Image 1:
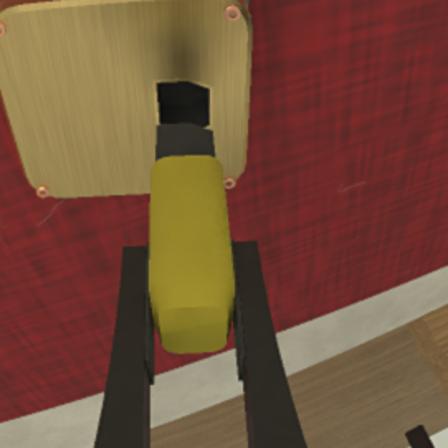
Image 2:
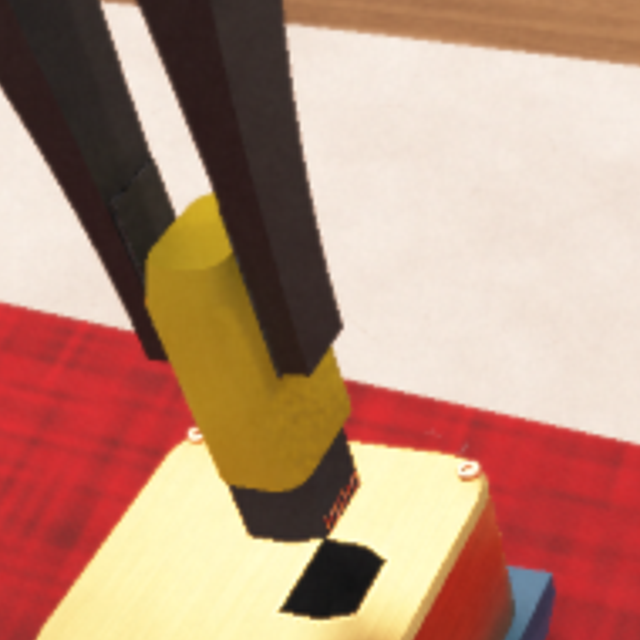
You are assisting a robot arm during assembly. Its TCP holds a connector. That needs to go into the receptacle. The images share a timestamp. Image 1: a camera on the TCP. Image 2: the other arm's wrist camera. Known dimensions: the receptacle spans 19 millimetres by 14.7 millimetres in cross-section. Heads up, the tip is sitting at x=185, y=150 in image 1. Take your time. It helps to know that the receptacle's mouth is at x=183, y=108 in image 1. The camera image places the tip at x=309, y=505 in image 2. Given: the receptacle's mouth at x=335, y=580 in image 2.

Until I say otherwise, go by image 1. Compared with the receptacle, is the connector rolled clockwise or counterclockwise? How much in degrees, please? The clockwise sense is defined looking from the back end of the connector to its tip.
0 deg
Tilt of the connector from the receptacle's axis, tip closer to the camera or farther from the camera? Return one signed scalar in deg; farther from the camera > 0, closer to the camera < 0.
0
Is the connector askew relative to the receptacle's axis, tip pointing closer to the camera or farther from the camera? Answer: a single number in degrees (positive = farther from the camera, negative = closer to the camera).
0
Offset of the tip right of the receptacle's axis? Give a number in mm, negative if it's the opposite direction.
0.0
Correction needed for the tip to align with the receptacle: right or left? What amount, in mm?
0.0 mm
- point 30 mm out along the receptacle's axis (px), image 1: x=187, y=181
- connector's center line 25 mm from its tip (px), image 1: x=189, y=222
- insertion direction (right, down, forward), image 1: [-0.04, -0.76, 0.65]
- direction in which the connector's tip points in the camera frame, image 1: [-0.04, -0.76, 0.65]
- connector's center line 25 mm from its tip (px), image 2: x=267, y=390
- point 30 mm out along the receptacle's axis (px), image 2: x=290, y=455
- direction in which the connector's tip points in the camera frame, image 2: [0.25, 0.63, 0.73]
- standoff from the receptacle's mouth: 18.4 mm
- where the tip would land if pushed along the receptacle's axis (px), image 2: x=336, y=580
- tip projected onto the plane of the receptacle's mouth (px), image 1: x=183, y=107
